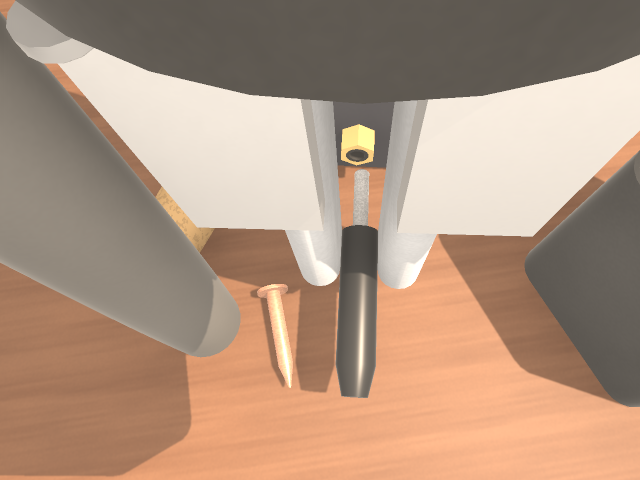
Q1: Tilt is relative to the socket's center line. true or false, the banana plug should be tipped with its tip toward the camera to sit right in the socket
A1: false

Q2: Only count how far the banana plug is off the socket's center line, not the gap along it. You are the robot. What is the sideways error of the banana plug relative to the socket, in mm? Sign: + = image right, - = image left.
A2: +2 mm

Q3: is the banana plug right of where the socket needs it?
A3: yes

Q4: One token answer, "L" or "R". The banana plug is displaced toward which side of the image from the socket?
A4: R

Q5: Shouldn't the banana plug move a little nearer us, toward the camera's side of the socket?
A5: No
